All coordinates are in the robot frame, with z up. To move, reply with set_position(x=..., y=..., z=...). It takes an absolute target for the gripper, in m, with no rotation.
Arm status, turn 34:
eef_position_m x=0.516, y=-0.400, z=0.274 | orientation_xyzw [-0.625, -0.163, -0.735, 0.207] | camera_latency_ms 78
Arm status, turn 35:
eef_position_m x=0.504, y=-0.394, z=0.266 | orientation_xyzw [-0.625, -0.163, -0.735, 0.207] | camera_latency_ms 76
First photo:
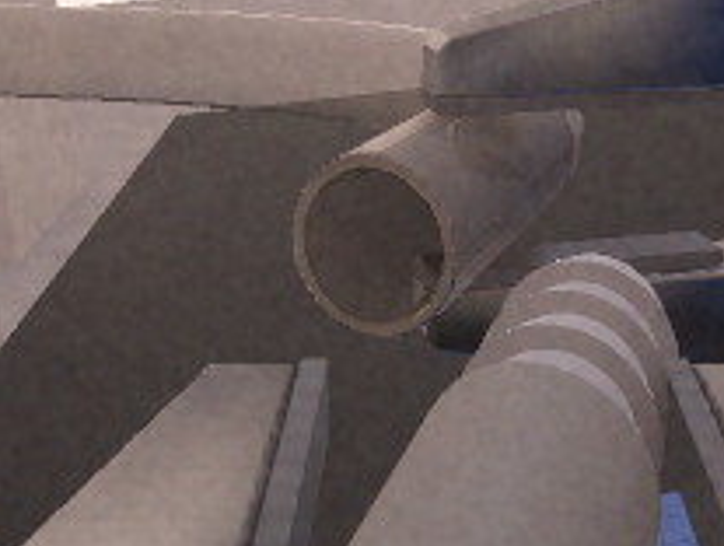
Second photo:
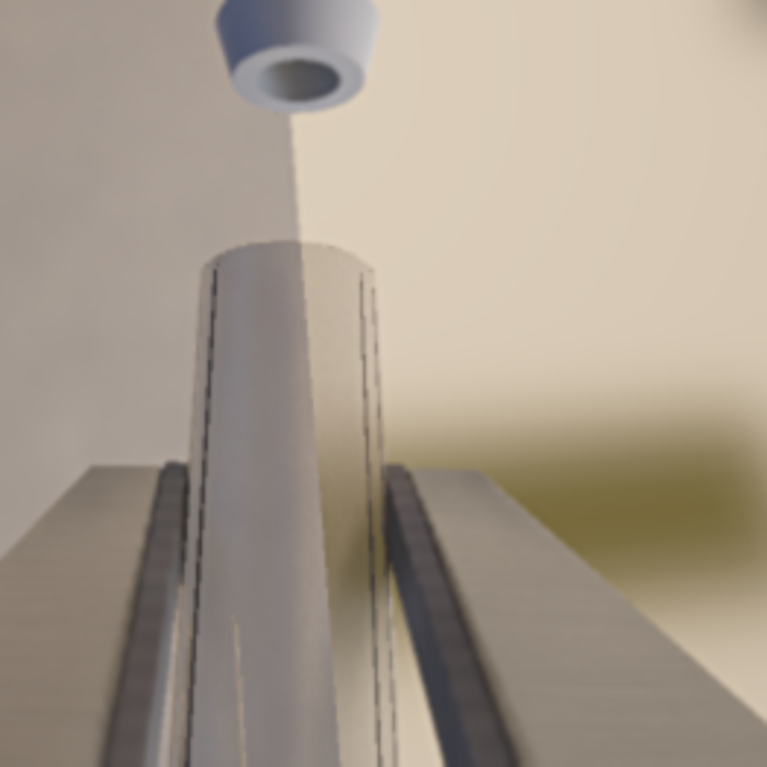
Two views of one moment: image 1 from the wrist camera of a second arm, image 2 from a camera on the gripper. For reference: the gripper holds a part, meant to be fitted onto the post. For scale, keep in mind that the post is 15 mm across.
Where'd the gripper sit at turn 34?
x=0.516, y=-0.400, z=0.274
